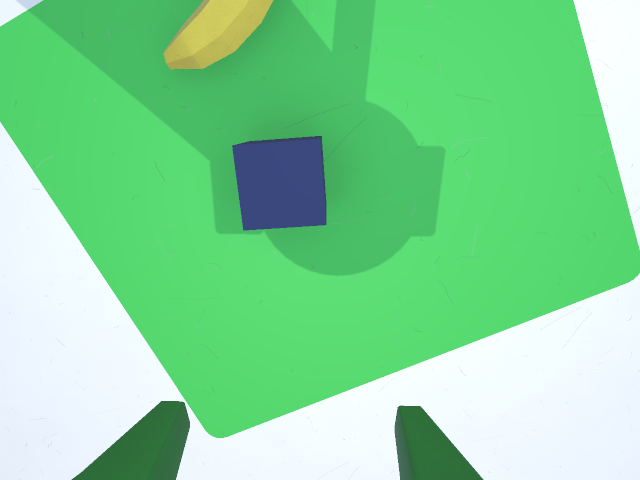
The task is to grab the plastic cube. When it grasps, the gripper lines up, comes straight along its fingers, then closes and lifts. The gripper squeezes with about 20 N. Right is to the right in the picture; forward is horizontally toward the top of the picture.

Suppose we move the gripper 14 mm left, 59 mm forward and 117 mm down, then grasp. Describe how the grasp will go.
It's held firmly, and lifts cleanly.

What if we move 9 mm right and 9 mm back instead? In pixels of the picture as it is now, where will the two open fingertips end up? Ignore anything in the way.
(219, 438) and (423, 443)

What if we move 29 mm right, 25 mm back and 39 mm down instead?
(297, 398) and (449, 401)

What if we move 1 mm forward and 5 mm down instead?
(192, 398) and (393, 402)

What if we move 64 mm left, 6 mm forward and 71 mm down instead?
(101, 292) and (232, 294)
